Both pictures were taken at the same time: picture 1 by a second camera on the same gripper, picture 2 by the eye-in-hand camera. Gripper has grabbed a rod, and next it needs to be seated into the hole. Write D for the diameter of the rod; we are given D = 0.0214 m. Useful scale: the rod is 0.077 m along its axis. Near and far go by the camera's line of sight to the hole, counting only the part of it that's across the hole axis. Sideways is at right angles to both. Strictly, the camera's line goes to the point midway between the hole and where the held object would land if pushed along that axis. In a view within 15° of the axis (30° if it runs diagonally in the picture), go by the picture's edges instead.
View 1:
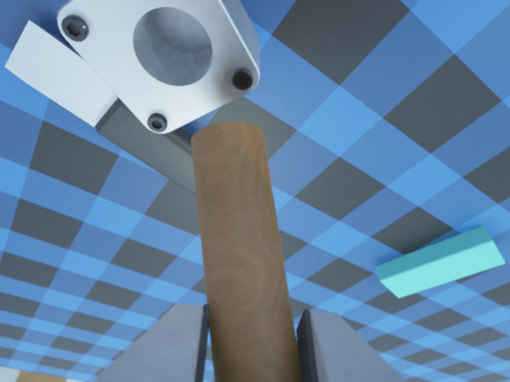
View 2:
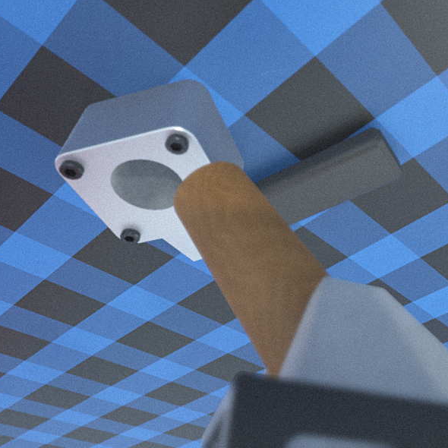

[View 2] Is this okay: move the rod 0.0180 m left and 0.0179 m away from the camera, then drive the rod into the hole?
Not yet. Swing the rod's rear end 28 deg left and 14 deg away from the camera, pivoting on its tip. Then make that move, and slide it straight in.

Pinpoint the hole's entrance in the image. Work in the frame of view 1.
[173, 49]

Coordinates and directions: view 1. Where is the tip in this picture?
[227, 138]

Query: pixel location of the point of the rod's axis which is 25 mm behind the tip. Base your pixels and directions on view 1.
[238, 221]

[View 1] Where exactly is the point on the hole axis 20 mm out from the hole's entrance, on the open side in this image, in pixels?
[158, 83]

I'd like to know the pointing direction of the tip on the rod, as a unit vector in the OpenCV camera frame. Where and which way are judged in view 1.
[-0.14, -0.95, 0.26]

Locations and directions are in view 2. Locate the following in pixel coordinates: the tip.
[212, 194]

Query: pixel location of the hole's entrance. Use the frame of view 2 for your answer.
[148, 186]

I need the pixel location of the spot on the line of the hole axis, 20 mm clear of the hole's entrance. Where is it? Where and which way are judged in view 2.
[131, 236]

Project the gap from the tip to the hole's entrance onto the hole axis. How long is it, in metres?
0.0145 m

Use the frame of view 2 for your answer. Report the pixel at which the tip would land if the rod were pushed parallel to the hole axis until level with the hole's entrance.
[218, 159]

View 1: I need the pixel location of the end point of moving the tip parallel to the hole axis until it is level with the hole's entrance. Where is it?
[230, 112]
